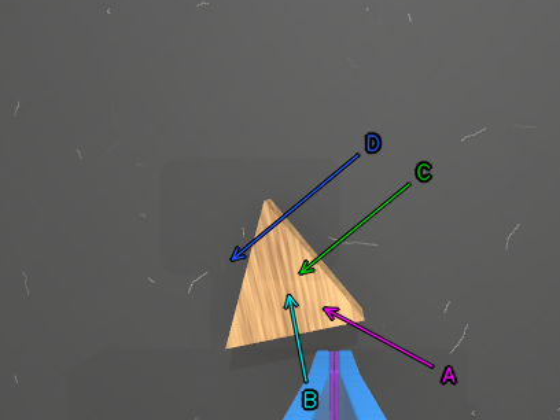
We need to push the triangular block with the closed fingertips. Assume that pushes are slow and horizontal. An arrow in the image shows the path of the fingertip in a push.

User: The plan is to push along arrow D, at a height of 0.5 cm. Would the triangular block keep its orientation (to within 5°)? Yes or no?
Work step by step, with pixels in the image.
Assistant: The push goes from (357, 155) to (232, 259).
In the image, it goes mostly left.
The center of mass is at (286, 285).
The push's line passes above the center of mass.
Pushing left, above the center of mass, turns it counterclockwise.
Answer: No
